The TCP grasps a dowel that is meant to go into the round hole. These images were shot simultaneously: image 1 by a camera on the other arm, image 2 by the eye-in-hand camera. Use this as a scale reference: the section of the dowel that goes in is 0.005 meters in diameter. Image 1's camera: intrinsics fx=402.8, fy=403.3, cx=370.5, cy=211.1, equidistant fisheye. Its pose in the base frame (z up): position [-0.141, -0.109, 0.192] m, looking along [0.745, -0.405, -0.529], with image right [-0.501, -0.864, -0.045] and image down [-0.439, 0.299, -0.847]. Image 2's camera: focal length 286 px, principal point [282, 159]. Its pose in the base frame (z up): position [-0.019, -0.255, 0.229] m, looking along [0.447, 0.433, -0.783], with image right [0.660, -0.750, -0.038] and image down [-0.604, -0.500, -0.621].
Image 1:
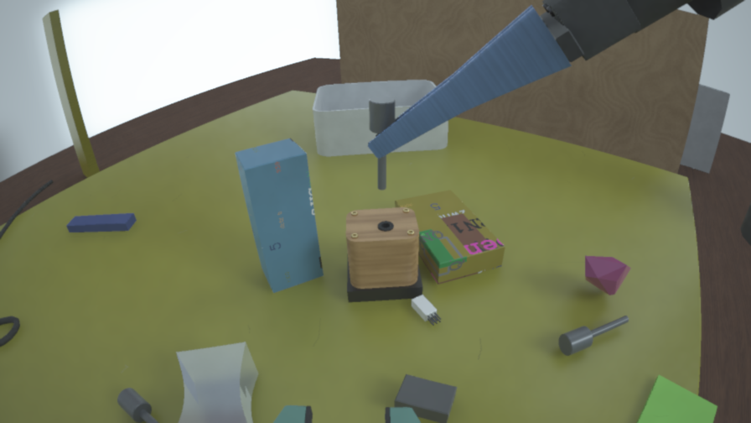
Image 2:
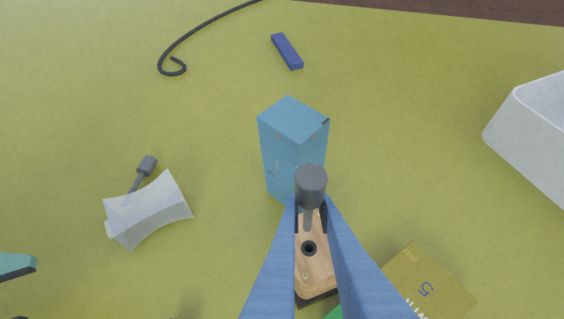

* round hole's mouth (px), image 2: [309, 247]

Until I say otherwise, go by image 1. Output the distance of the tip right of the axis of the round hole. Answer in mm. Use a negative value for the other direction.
-1.5
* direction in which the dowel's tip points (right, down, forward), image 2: [0.04, 0.59, 0.81]
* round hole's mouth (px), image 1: [385, 225]
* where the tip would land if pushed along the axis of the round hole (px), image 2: [305, 246]
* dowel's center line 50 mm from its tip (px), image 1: [382, 107]
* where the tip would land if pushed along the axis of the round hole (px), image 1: [383, 226]
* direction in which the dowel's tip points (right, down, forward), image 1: [0.01, 0.84, 0.54]
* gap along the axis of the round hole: 27.2 mm
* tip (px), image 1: [381, 188]
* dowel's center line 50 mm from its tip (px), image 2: [310, 181]
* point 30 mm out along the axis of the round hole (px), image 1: [384, 182]
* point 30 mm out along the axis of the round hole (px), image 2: [310, 227]
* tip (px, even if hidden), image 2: [306, 228]
